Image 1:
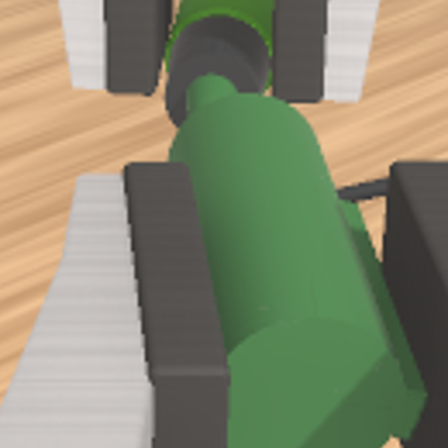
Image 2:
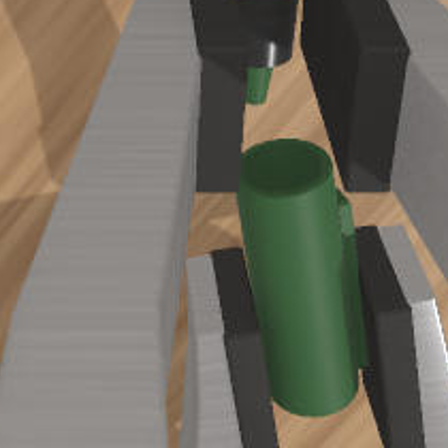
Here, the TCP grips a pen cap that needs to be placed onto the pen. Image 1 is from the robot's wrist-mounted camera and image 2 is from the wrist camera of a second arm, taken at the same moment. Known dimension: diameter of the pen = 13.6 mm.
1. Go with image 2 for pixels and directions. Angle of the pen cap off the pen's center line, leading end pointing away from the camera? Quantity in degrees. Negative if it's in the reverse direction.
-4
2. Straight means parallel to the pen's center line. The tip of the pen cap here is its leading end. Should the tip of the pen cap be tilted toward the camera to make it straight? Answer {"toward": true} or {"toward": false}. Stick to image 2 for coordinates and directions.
{"toward": false}
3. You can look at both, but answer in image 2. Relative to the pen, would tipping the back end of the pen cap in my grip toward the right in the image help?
No
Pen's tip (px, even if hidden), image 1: (205, 126)
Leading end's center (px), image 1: (243, 161)
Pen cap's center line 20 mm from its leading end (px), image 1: (265, 244)
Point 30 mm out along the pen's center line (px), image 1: (182, 230)
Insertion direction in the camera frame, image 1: [0.19, -0.39, 0.90]
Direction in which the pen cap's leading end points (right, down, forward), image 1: [0.01, -0.43, 0.90]
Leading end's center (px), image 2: (281, 165)
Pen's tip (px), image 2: (254, 99)
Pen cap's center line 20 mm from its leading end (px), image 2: (294, 257)
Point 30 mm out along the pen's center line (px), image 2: (246, 246)
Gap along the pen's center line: 0.0126 m
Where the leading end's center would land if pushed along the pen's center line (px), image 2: (285, 102)
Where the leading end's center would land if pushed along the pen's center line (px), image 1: (249, 121)
